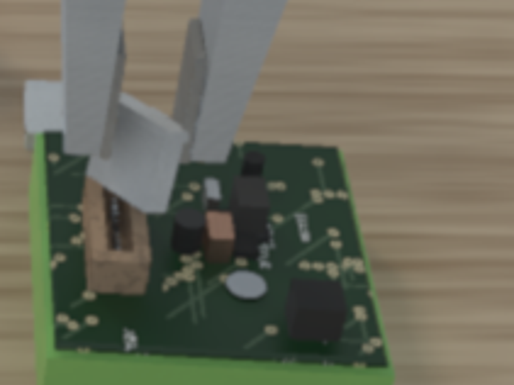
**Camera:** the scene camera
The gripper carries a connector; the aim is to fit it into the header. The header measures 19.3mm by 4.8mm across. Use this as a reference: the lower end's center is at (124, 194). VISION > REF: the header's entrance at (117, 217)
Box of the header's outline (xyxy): [101, 184, 134, 252]
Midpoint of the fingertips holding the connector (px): (141, 140)
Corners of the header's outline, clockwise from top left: (101, 184), (127, 185), (134, 252), (107, 250)
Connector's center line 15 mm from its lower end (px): (144, 116)
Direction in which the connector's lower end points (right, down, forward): [-0.20, 0.91, 0.36]
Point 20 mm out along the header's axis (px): (131, 128)
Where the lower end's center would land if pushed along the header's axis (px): (122, 210)
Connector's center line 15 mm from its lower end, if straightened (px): (135, 127)
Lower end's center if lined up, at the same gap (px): (120, 201)

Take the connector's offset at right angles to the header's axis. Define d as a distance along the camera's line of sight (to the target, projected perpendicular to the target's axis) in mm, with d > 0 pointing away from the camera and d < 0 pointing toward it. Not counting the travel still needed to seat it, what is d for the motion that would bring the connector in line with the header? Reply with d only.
-2.3

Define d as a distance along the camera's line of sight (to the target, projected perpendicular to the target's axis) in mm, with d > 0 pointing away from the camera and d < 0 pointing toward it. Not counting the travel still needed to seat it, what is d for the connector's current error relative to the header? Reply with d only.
2.3

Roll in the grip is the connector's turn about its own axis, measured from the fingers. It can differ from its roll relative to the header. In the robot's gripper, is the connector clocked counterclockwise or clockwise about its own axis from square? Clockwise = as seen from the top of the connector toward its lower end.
Counterclockwise

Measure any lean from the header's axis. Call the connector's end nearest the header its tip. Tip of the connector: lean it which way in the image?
Right

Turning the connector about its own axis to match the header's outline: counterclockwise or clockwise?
Clockwise

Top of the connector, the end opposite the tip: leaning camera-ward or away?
Away

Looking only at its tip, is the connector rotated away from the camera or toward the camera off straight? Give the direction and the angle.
Toward the camera, 20°
